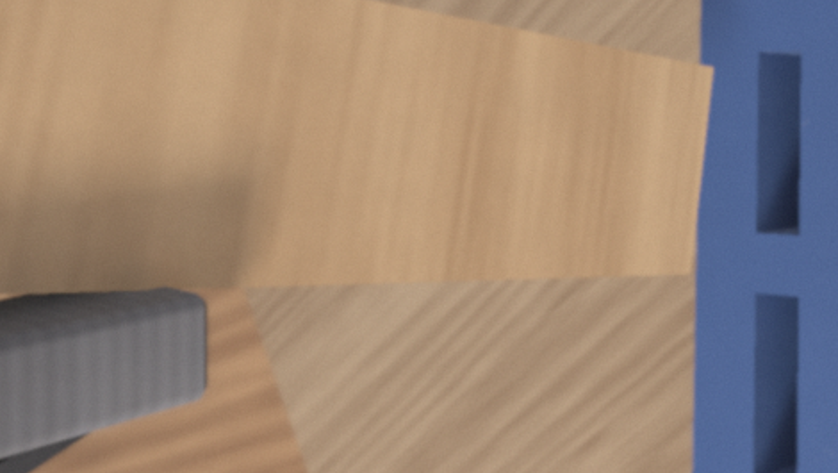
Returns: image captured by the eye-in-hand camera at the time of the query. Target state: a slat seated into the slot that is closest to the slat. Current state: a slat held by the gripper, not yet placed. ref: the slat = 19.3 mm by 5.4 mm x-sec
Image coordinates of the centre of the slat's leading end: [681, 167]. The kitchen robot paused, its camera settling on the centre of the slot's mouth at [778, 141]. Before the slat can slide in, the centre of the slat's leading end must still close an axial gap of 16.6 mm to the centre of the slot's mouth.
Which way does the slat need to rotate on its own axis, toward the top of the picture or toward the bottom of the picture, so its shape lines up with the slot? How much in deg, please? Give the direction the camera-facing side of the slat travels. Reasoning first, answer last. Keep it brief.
Across its leading end, its midline runs from [669, 270] to [693, 66]
Matched to the slot, that would run from [673, 271] to [689, 66]
So it's rolled about 3° toward the bottom of the picture
Answer: 3° up
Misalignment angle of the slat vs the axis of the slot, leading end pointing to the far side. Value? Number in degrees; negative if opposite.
0
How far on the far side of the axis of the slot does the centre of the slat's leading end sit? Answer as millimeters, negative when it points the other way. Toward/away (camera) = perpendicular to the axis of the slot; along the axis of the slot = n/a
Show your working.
Leading end at [681, 167], slot at [778, 141]
Gap along the axis ≈ 16.6 mm
Pushed straight in, it lands at [784, 162]
Its miss has a component of 4.9 px to the near side
Scale that way ≈ 7.6 px/mm
Offset = 4.9 / 7.6 = 0.6 mm
Answer: -0.6
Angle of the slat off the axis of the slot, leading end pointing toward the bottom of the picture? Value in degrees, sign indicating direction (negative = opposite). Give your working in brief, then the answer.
Leading end at [681, 167]
50 mm back along its center line: [129, 121]
If it were straight, that would be at [125, 196]
The difference has a component of 75.4 px toward the top of the picture
At about 16.91 px/mm, that's 75.4 / 16.91 = 4.5 mm
Its tail end leans asin(4.5 / 50) = 5° that way, so its leading end points toward the bottom of the picture
Answer: 5
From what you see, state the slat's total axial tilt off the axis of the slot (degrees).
5
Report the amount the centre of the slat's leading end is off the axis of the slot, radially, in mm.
2.3
